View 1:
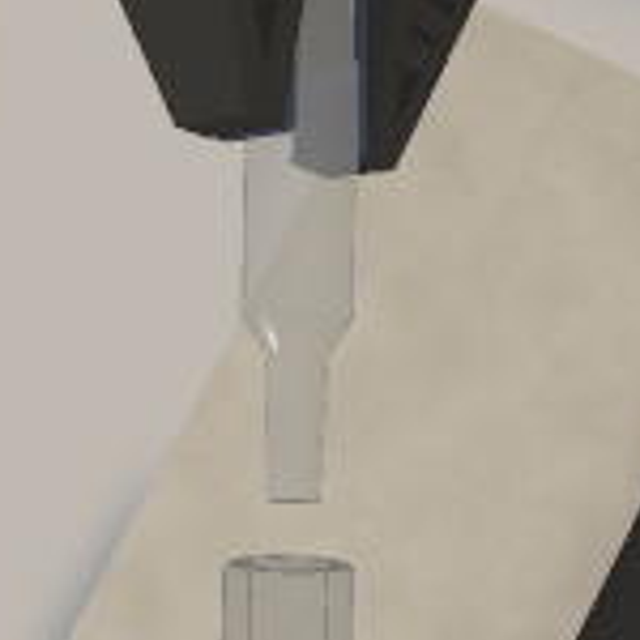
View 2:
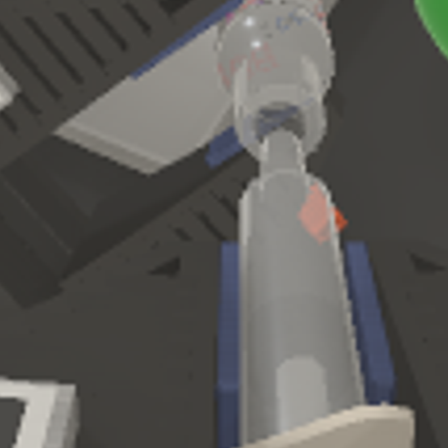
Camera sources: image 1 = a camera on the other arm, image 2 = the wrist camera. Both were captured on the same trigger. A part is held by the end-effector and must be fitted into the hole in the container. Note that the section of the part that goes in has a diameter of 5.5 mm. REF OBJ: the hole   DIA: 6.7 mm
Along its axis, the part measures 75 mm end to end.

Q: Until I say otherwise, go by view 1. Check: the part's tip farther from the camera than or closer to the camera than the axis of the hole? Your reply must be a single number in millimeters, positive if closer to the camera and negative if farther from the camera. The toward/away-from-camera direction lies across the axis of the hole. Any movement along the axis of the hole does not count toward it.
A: 0
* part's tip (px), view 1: [293, 501]
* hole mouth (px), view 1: [289, 563]
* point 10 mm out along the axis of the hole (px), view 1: [292, 446]
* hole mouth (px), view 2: [280, 125]
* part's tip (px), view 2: [281, 146]
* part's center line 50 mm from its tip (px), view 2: [303, 412]
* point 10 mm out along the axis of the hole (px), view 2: [283, 161]
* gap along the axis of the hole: 5 mm
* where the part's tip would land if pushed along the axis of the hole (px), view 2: [279, 128]
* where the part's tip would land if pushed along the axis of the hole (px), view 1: [291, 564]
